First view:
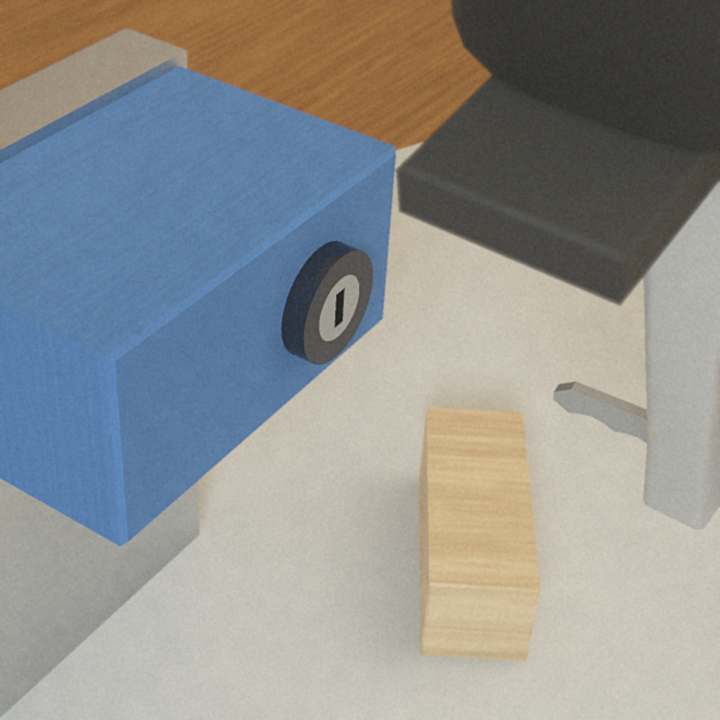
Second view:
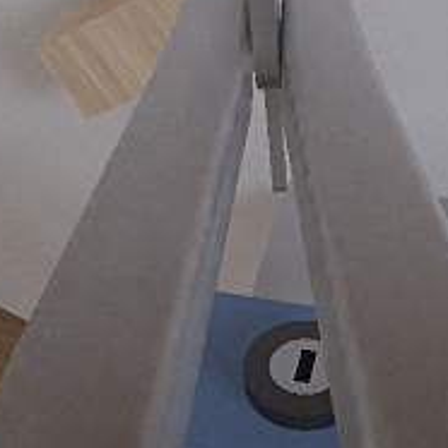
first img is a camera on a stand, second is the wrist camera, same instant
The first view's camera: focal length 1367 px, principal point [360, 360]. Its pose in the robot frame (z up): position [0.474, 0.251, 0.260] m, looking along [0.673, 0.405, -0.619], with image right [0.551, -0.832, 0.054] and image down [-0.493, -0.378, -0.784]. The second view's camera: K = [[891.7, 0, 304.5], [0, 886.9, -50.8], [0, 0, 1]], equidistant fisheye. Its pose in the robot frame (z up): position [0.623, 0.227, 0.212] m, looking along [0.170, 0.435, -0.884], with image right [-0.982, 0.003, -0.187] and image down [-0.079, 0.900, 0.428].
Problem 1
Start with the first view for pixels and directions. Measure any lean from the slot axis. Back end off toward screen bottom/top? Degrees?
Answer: Toward screen top, 2°
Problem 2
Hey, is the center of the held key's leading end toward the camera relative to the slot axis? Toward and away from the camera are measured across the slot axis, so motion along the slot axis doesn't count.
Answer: No
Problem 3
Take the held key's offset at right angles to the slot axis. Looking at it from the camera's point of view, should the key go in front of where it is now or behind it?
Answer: front
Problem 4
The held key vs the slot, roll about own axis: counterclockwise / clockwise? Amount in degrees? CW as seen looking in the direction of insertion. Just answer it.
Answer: Counterclockwise, 12°
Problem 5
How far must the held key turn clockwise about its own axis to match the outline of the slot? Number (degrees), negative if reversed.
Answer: 12
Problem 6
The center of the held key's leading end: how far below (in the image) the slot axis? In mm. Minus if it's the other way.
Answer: -2
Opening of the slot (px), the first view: [339, 308]
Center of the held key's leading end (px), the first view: [555, 391]
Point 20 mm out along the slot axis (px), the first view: [434, 349]
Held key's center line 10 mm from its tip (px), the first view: [610, 413]
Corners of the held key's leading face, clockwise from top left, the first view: [558, 383], [558, 391], [553, 399], [553, 391]
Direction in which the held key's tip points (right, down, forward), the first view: [-0.86, -0.36, 0.38]
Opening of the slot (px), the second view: [305, 366]
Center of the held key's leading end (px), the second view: [280, 187]
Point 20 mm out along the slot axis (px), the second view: [305, 293]
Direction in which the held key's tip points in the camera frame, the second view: [0.05, 0.90, 0.43]
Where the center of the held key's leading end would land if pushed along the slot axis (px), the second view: [285, 358]
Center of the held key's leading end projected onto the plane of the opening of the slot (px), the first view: [350, 302]
